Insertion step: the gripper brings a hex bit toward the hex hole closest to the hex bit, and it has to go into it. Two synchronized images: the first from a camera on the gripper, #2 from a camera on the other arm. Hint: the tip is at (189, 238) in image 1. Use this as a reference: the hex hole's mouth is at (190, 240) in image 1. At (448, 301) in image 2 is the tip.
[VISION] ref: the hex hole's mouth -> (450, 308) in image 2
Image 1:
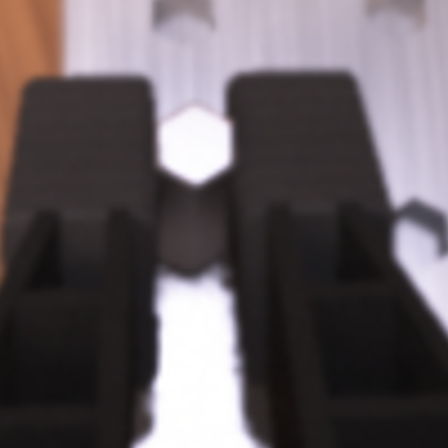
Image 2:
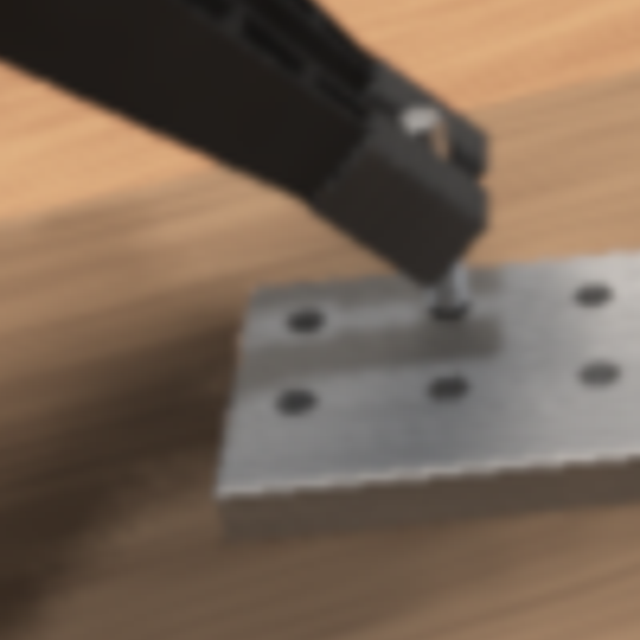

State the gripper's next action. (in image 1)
It's lined up and straight, so guide it straight in.
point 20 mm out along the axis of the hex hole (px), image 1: (193, 183)
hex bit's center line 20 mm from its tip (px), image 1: (193, 181)
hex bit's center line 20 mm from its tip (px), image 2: (430, 185)
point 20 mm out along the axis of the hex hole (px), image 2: (432, 192)
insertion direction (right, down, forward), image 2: [0.04, 0.81, 0.59]
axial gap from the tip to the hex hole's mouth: 1 mm
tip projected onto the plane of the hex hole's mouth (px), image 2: (449, 308)
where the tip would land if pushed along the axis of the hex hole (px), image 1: (189, 241)
